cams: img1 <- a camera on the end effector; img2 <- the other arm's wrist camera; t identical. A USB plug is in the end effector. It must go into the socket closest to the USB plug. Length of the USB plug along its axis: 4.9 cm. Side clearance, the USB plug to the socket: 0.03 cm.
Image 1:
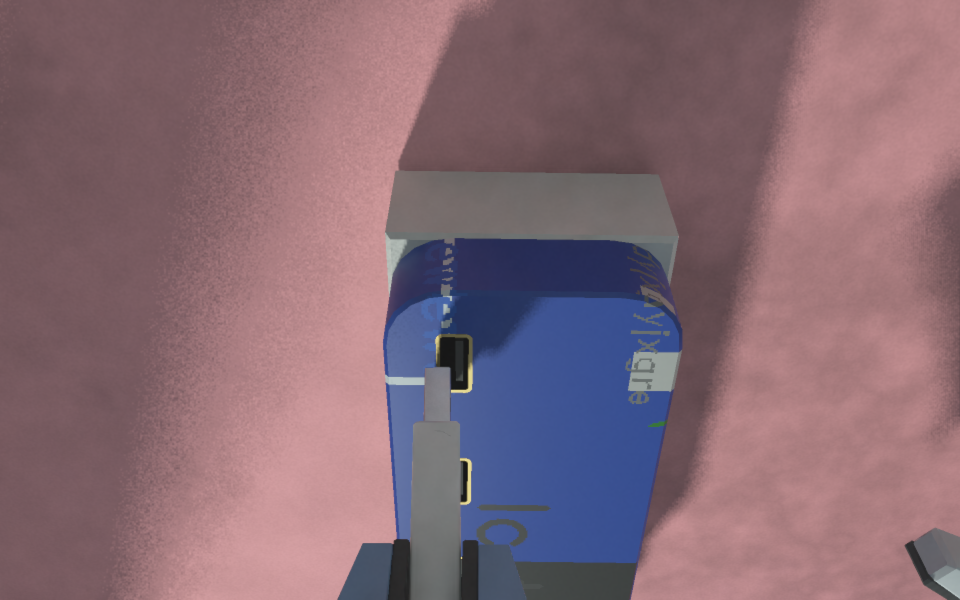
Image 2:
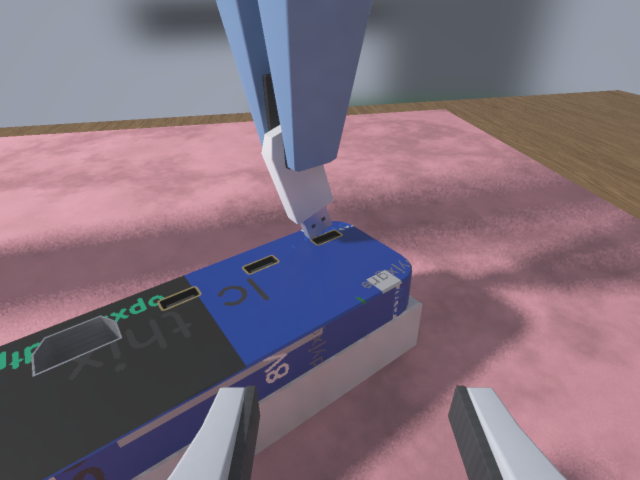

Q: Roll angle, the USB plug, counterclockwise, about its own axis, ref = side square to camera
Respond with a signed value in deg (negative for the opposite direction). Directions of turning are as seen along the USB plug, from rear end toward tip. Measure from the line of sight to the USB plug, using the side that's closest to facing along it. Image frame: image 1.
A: 1.4
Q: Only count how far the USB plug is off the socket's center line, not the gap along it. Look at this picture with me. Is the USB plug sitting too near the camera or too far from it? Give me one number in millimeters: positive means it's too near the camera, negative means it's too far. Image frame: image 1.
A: -2.1 mm
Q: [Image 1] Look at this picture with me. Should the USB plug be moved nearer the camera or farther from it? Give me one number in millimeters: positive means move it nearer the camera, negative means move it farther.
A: +2.1 mm
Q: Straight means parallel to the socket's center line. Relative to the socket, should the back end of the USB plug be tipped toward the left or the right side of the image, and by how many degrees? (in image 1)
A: Toward the left side, 2.5 degrees
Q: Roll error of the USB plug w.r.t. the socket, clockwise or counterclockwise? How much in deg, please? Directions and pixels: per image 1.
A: Clockwise, 0.1°
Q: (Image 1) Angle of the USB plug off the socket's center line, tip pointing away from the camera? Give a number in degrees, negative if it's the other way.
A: -17.1
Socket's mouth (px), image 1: (454, 364)
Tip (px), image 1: (438, 383)
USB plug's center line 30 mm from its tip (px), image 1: (436, 548)
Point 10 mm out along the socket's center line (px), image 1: (452, 402)
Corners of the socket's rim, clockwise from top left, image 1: (439, 336), (468, 337), (468, 389), (440, 389)
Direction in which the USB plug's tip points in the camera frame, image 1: [-0.02, -0.81, 0.58]
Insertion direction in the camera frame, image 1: [0.00, -0.61, 0.80]
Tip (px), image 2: (318, 230)
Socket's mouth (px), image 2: (326, 237)
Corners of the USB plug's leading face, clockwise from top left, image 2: (304, 235), (326, 220), (332, 224), (310, 240)
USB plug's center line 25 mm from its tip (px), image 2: (302, 183)
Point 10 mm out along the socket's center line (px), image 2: (326, 217)
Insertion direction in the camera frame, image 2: [0.03, 0.84, 0.53]
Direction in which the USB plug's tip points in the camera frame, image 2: [0.25, 0.69, 0.67]
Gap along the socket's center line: 3.1 mm
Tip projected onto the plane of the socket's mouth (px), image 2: (318, 236)
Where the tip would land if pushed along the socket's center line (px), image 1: (438, 372)
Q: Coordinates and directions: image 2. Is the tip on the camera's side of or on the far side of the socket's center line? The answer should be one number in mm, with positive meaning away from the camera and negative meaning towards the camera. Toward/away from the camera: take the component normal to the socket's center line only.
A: 1.1
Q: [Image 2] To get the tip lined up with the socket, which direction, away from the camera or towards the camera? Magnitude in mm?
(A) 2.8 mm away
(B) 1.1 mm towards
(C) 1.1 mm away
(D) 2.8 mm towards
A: B
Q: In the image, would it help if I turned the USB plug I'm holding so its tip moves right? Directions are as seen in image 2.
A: No
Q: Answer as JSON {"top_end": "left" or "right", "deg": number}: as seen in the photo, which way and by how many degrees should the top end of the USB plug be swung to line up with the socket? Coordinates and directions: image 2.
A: {"top_end": "right", "deg": 13.0}
